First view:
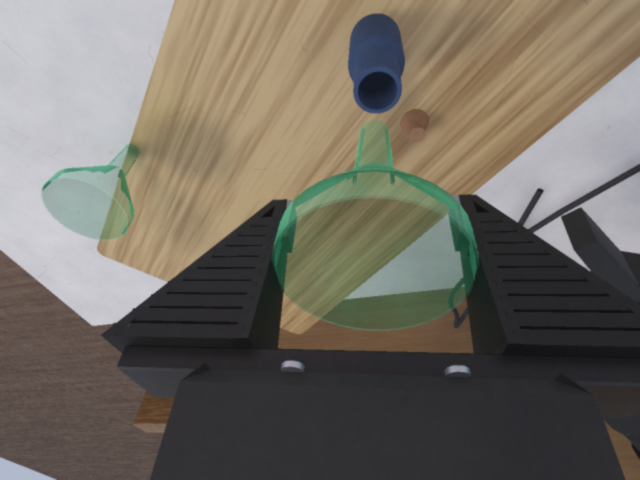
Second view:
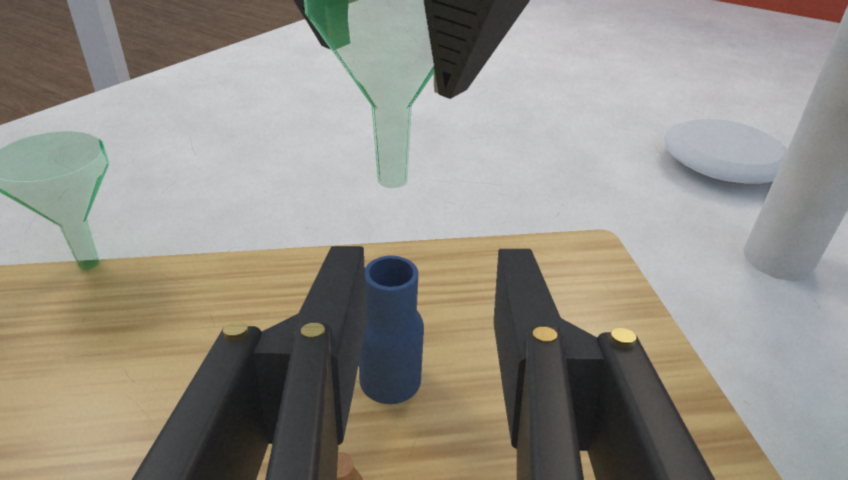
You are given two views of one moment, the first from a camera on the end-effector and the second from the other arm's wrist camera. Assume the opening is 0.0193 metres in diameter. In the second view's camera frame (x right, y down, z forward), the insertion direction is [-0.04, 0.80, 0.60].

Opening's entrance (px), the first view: [377, 91]
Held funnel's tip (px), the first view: [374, 133]
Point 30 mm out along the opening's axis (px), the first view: [378, 121]
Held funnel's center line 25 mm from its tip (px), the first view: [373, 168]
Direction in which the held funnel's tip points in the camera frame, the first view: [0.11, -0.71, 0.70]
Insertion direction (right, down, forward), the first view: [0.08, -0.71, 0.70]
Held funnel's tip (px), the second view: [392, 180]
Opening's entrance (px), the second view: [391, 272]
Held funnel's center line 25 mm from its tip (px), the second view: [391, 122]
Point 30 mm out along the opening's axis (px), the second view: [391, 215]
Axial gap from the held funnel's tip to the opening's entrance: 44.7 mm
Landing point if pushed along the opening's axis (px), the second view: [391, 267]
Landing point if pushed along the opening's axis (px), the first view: [373, 86]
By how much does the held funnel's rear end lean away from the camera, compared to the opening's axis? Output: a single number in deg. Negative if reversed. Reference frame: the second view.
1
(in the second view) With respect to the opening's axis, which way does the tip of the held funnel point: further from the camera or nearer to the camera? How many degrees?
1 degree nearer
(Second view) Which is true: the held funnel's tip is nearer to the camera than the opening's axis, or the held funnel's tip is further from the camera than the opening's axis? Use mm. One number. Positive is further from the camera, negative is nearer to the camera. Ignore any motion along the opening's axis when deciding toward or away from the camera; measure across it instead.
3.2
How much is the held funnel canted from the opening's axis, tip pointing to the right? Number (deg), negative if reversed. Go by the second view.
1
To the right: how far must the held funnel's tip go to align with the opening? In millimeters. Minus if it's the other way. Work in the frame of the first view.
2.0
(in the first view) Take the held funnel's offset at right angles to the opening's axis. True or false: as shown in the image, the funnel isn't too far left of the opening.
False
